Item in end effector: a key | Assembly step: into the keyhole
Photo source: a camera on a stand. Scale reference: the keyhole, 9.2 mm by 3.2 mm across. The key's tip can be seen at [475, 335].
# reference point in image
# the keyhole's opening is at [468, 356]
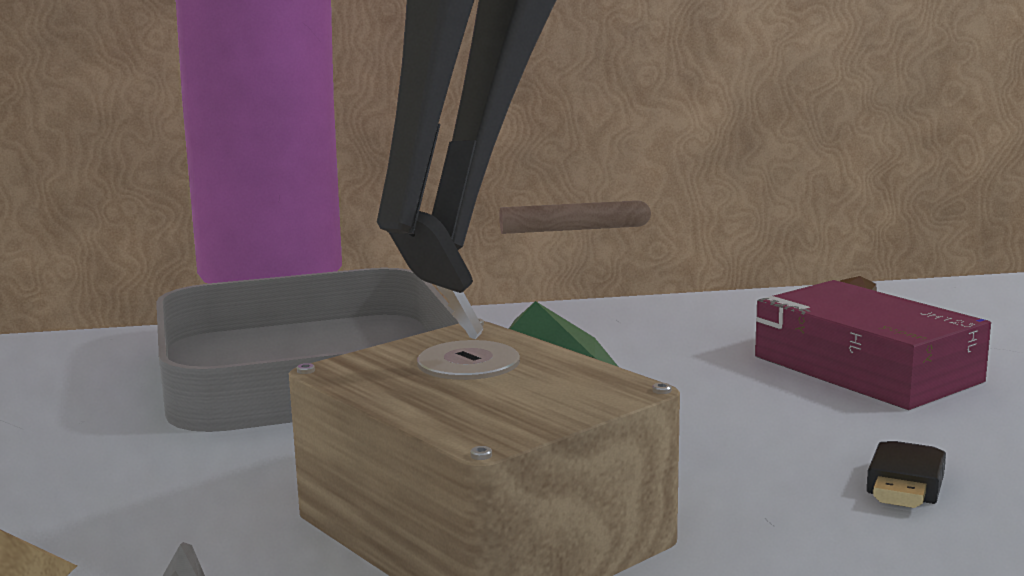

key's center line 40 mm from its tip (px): [416, 230]
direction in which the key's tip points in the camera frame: [0.39, 0.74, 0.54]
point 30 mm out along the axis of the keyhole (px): [465, 258]
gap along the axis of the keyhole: 7.3 mm
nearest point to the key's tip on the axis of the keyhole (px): [467, 332]
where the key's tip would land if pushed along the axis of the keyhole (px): [476, 358]
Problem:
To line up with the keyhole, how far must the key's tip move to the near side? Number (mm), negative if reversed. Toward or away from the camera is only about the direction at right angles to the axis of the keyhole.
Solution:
-2.7
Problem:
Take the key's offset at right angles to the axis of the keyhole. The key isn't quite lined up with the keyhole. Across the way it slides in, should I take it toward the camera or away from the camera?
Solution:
away
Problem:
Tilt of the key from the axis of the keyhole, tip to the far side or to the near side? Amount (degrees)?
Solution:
far side, 19 degrees
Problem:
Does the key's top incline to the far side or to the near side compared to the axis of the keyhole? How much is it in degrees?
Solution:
near side, 19 degrees
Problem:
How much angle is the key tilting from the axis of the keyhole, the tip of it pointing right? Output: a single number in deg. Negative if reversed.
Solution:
23
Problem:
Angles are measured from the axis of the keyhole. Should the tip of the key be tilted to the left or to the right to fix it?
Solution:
The tip should be tilted to the left.
